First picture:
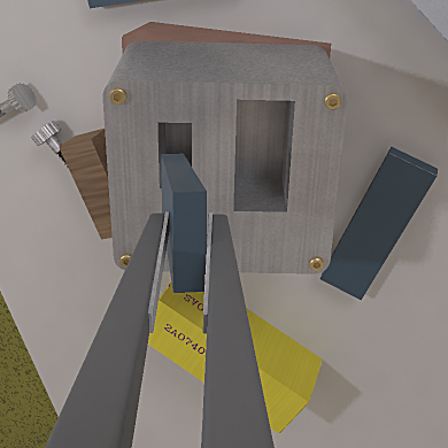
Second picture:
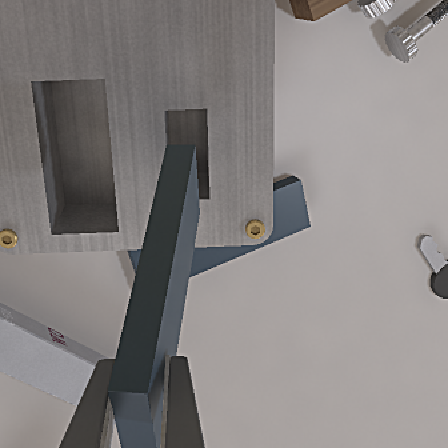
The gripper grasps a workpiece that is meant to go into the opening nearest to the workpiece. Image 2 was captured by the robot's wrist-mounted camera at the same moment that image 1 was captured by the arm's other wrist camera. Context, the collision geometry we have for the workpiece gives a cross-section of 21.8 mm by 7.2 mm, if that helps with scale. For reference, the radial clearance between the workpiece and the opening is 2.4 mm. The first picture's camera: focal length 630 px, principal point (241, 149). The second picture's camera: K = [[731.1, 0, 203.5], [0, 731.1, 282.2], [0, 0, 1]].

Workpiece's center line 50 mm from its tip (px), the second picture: (155, 323)
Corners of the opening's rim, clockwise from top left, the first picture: (157, 122), (191, 123), (191, 188), (159, 188)

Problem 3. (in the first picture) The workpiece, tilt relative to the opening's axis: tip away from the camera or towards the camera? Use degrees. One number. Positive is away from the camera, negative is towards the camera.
21

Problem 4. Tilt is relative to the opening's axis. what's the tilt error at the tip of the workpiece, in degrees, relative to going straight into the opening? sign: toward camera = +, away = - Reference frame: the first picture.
-21°
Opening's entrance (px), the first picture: (175, 156)
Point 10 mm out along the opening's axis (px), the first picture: (172, 169)

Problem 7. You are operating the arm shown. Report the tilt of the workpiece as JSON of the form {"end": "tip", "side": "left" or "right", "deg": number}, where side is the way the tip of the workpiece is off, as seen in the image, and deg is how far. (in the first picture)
{"end": "tip", "side": "left", "deg": 4}
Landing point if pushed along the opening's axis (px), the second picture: (184, 156)
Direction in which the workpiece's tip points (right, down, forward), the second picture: [0.10, -0.71, 0.70]
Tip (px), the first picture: (172, 186)
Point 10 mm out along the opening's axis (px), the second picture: (187, 165)

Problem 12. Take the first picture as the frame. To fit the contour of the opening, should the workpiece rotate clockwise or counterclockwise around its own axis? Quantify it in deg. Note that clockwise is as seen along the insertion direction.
0 degrees
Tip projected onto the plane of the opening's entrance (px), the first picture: (177, 156)
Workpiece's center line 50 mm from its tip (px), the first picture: (182, 217)
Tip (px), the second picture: (183, 179)
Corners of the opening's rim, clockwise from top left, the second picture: (164, 110), (207, 108), (210, 199), (169, 200)
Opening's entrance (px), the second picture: (187, 156)

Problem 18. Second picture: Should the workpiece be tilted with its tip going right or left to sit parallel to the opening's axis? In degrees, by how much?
Left, 6 degrees
